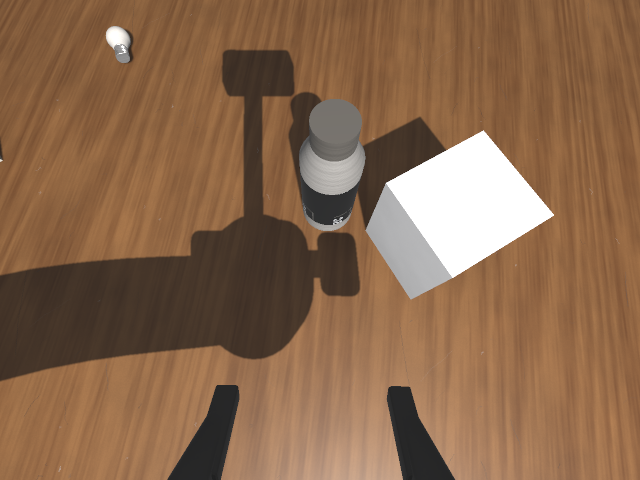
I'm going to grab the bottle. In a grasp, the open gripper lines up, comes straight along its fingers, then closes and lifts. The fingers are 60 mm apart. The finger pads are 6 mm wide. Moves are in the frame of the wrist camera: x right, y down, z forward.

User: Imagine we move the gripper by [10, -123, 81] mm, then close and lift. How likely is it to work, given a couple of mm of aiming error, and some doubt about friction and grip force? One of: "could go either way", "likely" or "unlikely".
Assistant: likely

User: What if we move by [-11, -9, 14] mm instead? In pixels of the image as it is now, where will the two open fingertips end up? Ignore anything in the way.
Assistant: [222, 358] and [356, 359]

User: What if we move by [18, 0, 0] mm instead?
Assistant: [282, 392] and [430, 393]

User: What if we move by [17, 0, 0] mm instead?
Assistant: [282, 391] and [429, 392]
